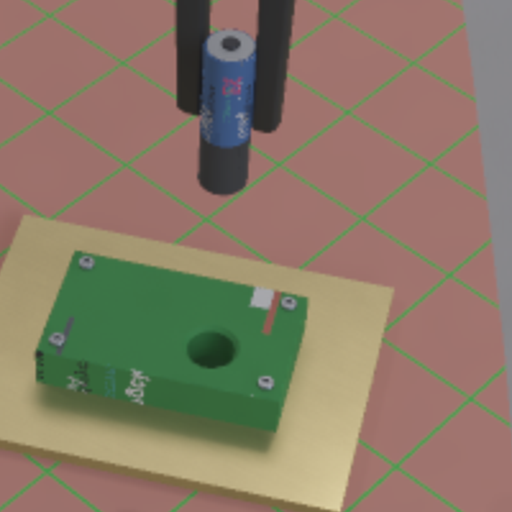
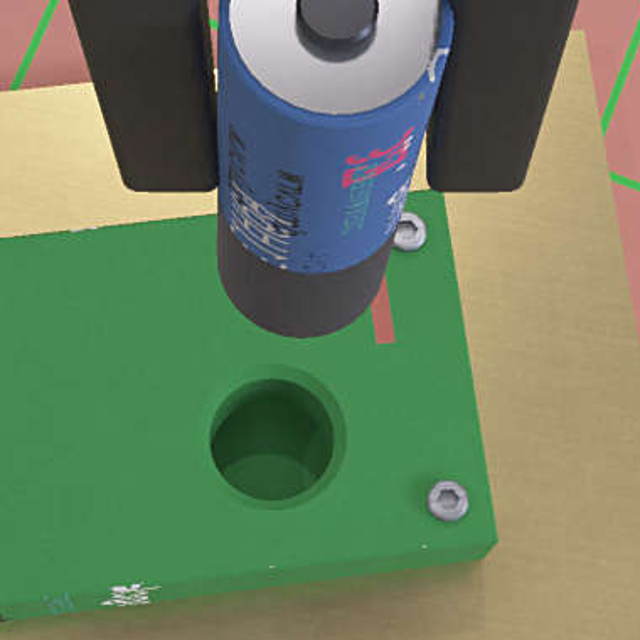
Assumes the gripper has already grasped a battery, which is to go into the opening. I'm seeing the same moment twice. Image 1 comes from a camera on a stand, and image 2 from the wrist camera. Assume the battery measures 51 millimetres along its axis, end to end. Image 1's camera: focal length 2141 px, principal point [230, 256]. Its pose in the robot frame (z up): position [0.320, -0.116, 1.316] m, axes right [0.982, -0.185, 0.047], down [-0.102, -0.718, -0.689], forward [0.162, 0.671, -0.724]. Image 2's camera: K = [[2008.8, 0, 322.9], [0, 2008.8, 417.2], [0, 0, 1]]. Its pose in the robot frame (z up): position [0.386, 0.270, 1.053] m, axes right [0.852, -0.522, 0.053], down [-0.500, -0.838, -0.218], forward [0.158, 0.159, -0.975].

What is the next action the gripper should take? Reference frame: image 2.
It's lined up and straight, so push it straight in.
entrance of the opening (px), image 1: [211, 346]
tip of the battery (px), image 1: [222, 178]
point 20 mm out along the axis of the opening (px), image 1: [213, 303]
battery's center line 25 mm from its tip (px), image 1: [226, 114]
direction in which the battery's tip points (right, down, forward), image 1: [-0.05, 0.69, 0.72]
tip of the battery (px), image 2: [301, 257]
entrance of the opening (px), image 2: [272, 436]
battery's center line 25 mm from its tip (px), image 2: [315, 156]
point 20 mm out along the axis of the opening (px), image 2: [277, 398]
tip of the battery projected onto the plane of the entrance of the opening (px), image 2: [275, 437]
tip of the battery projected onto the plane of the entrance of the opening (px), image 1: [212, 347]
